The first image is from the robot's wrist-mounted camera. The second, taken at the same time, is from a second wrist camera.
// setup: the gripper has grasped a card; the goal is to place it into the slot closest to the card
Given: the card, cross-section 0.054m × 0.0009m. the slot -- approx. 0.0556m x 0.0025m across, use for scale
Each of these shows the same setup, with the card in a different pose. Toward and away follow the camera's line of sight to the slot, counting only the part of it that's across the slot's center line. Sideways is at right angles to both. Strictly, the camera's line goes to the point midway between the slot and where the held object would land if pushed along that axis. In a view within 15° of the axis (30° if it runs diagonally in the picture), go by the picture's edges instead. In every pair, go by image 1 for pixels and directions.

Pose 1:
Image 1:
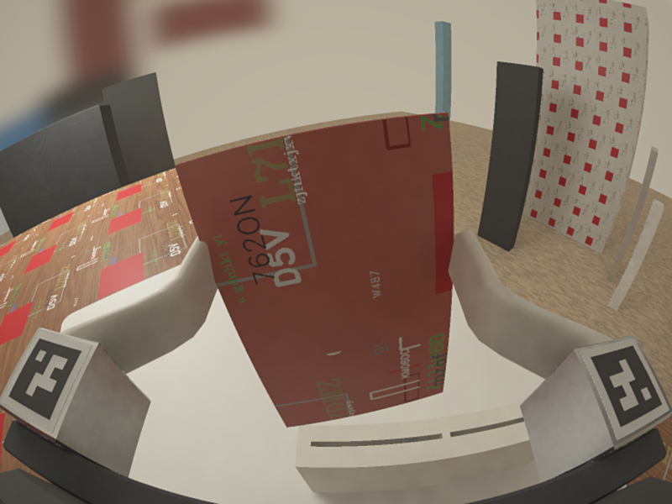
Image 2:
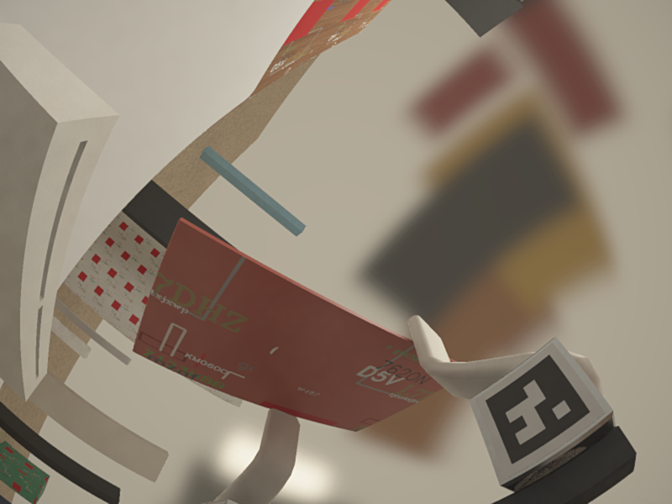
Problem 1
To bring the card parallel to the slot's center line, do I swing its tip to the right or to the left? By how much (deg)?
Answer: left, 7°
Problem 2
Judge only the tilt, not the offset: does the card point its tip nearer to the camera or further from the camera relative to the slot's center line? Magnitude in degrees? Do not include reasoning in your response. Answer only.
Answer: nearer, 6°
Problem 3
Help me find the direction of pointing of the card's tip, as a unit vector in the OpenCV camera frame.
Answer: [0.17, 0.88, 0.45]
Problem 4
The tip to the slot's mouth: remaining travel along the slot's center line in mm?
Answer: 31.5 mm

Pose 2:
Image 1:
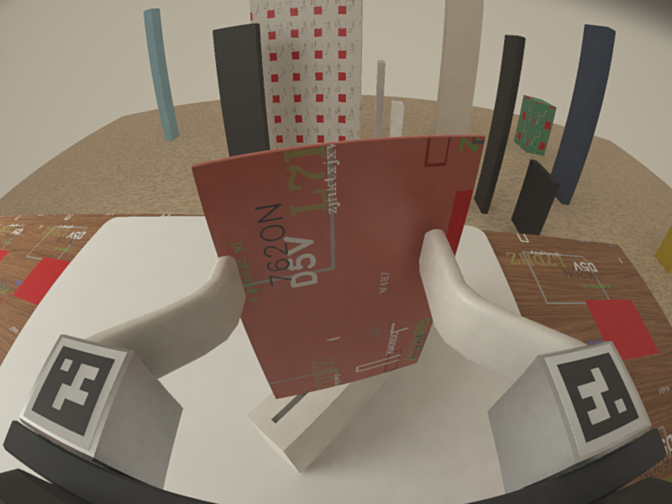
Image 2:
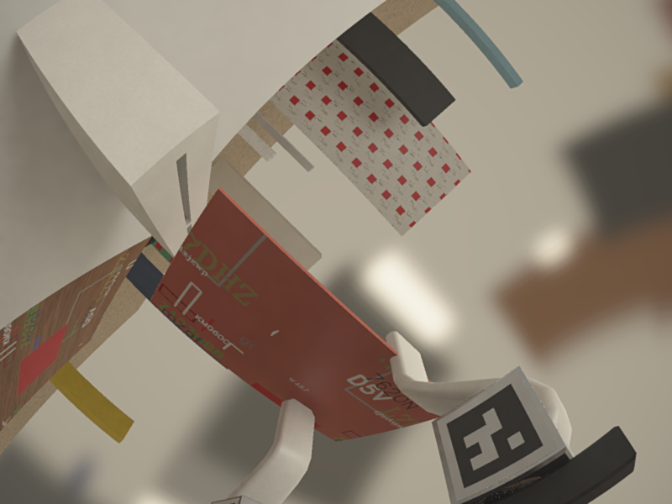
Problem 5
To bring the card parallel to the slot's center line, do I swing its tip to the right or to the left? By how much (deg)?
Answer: left, 1°
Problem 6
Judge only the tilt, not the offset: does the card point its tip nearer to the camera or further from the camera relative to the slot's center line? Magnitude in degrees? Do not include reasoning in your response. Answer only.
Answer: 0°
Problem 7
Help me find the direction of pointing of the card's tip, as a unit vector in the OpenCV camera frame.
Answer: [0.01, 0.76, 0.65]
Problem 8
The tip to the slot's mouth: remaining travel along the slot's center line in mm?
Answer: 8.4 mm

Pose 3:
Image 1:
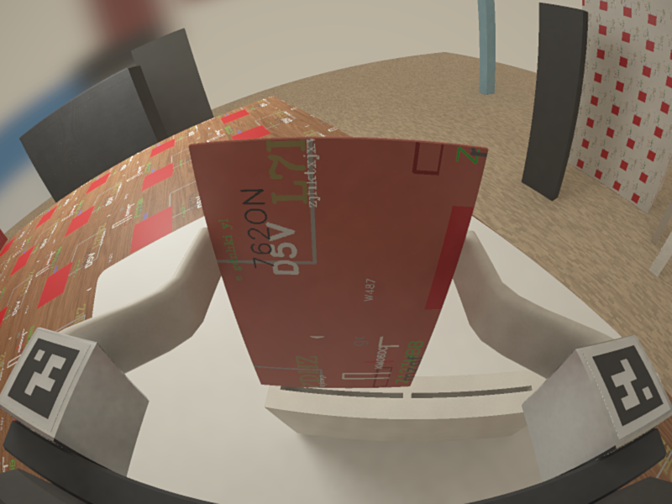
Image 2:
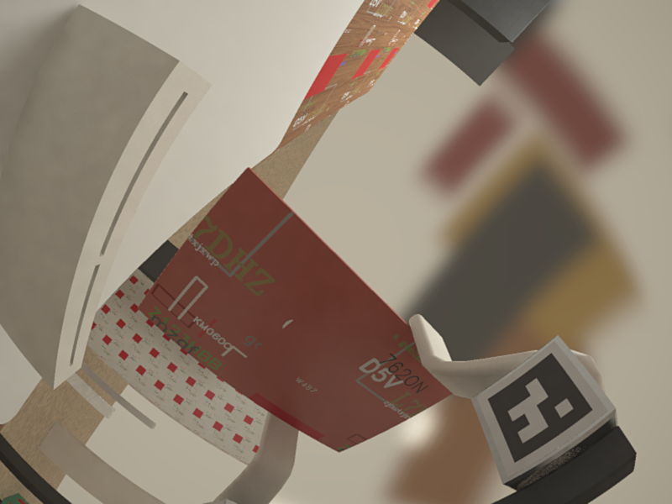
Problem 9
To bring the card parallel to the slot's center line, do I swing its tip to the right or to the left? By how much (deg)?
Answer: right, 11°
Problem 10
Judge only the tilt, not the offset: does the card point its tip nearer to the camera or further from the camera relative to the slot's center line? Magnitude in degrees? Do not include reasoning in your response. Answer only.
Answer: nearer, 2°
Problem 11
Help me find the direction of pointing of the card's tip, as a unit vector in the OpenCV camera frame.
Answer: [-0.01, 0.78, 0.62]
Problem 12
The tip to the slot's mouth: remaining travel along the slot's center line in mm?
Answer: 25.5 mm
